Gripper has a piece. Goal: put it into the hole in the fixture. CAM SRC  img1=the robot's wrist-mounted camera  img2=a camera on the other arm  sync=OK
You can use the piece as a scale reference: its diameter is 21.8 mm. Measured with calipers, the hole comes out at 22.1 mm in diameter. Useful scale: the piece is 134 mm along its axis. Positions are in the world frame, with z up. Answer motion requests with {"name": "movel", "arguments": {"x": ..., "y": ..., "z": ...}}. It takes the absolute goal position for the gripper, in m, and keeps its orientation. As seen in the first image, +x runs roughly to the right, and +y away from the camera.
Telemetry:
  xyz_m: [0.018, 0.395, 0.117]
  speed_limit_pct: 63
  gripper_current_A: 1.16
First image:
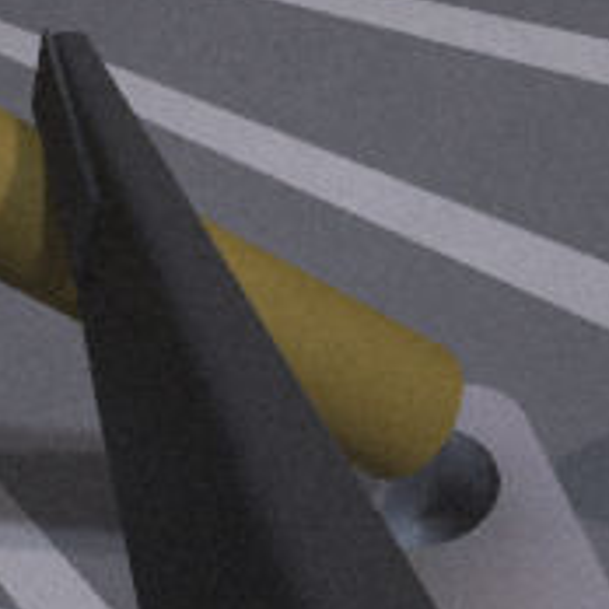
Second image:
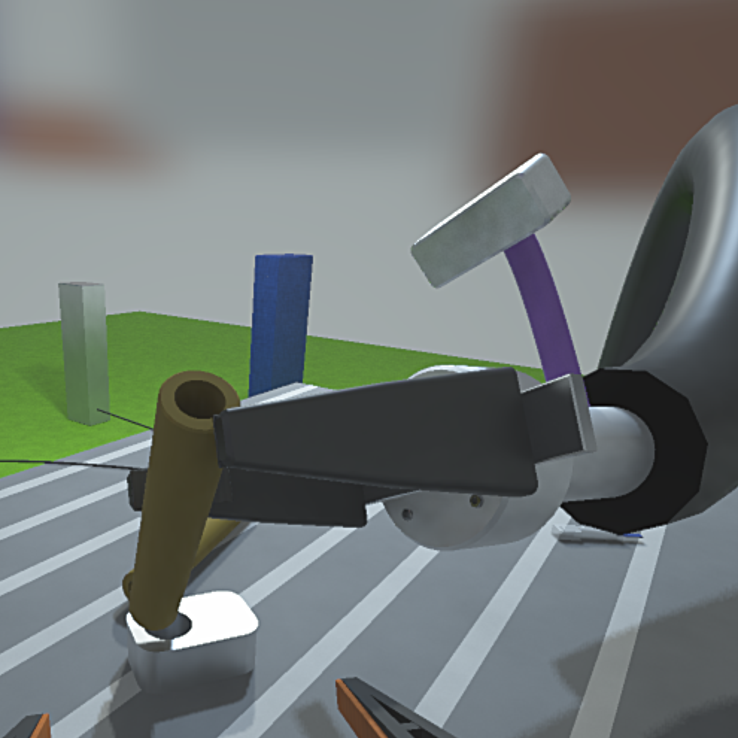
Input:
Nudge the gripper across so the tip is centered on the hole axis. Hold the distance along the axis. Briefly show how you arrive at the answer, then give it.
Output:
Now at [0.018, 0.395, 0.117]
Move by [-0.003, -0.006, 0.000]
x: 0.018 - 0.003 = 0.015
y: 0.395 - 0.006 = 0.389
z: 0.117 + 0.000 = 0.117
So: {"name": "movel", "arguments": {"x": 0.015, "y": 0.389, "z": 0.117}}
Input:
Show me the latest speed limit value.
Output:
63%
